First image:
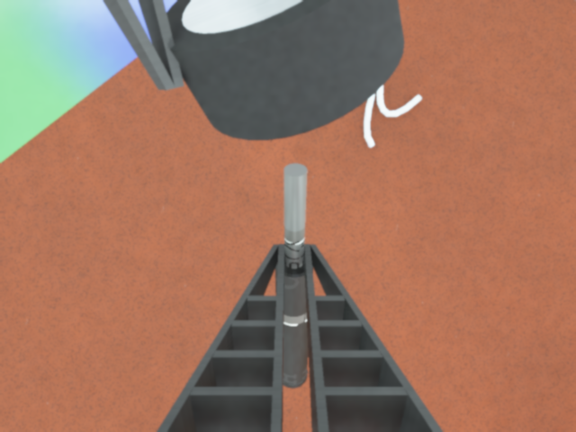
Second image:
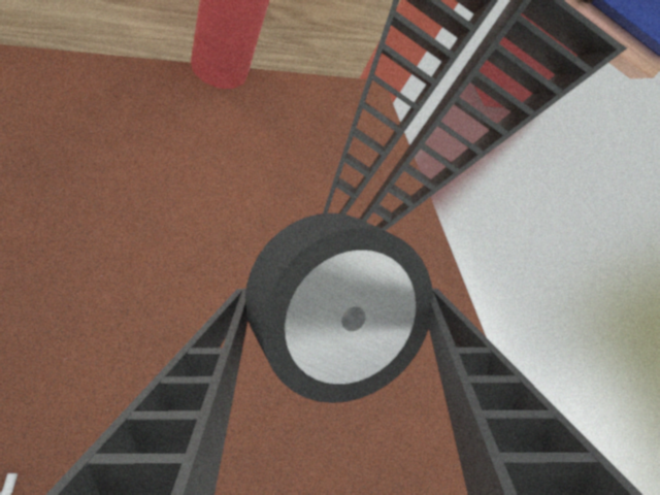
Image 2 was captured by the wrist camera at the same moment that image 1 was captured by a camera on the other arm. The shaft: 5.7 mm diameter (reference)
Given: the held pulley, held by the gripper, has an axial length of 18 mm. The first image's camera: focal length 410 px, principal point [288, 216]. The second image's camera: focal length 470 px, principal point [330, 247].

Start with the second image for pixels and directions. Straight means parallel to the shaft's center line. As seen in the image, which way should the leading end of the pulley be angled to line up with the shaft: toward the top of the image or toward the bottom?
bottom

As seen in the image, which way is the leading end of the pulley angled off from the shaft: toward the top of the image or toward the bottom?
top

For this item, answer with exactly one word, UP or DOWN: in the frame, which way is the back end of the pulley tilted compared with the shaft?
DOWN

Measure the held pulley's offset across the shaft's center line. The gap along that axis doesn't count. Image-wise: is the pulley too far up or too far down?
Too far up

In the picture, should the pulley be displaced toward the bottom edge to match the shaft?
Yes

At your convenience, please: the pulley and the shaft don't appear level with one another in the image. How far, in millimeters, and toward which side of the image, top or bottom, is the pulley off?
Toward the top, 1.2 mm

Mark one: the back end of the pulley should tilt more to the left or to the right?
left

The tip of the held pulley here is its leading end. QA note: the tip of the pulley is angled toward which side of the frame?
Left
